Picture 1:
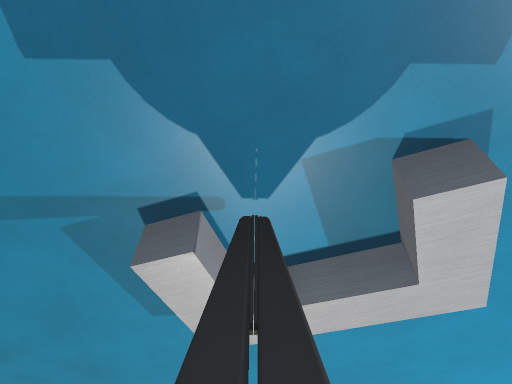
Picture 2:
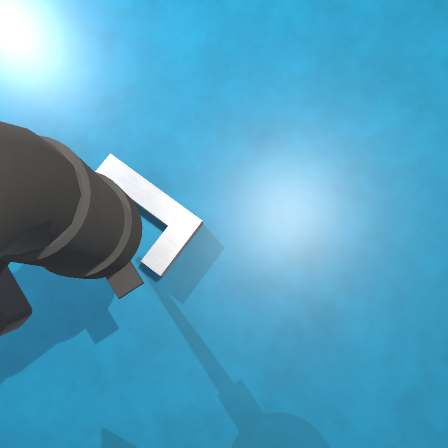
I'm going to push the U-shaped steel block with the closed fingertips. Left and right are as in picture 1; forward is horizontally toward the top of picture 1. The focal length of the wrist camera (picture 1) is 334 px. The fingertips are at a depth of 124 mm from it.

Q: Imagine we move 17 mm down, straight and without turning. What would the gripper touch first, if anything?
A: The table
